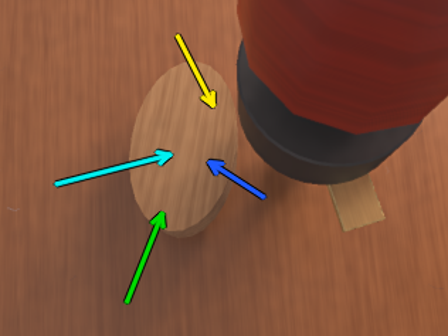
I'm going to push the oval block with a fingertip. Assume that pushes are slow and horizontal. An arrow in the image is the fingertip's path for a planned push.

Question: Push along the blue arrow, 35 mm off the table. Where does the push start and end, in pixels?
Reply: From (263, 196) to (209, 162)

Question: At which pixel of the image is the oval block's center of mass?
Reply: (187, 151)

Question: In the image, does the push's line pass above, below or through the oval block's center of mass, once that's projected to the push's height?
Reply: Through it

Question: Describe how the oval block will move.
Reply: It slides along with almost no turn.
